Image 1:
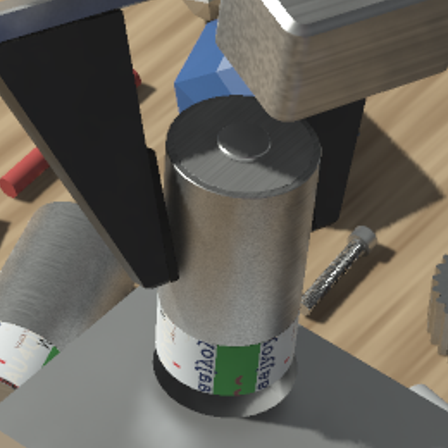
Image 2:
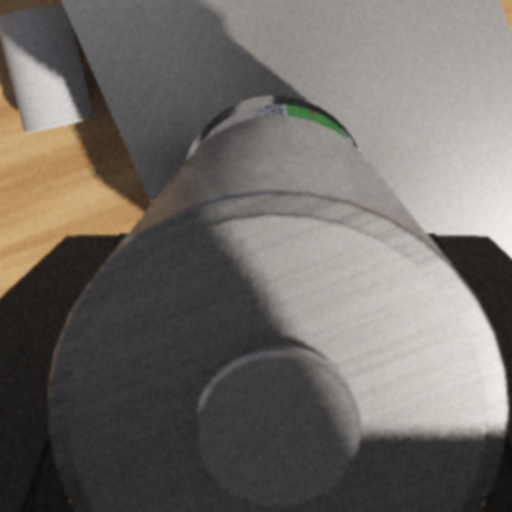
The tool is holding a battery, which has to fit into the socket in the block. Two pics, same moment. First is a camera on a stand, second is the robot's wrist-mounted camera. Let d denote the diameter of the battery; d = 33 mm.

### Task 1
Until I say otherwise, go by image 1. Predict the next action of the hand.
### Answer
It's lined up and straight, so slide it straight in.

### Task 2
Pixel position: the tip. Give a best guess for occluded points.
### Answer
[225, 344]

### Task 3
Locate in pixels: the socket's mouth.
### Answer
[225, 363]

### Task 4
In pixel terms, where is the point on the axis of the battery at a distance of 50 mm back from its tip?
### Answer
[240, 184]

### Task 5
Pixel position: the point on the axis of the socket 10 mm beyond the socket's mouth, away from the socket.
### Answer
[227, 334]

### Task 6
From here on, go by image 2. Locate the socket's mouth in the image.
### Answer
[274, 188]

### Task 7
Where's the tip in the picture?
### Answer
[277, 197]

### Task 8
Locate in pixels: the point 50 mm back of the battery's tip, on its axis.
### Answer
[277, 341]

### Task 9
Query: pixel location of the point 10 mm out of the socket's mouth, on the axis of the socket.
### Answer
[274, 202]

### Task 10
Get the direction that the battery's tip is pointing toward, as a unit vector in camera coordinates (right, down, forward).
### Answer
[0.00, -0.10, 0.99]

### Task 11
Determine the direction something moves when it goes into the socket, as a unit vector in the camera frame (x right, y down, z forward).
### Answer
[0.00, -0.10, 0.99]

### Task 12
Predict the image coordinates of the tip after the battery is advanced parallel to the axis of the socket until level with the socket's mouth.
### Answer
[277, 188]

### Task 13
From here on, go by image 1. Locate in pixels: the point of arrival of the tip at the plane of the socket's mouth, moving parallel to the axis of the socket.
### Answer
[223, 364]
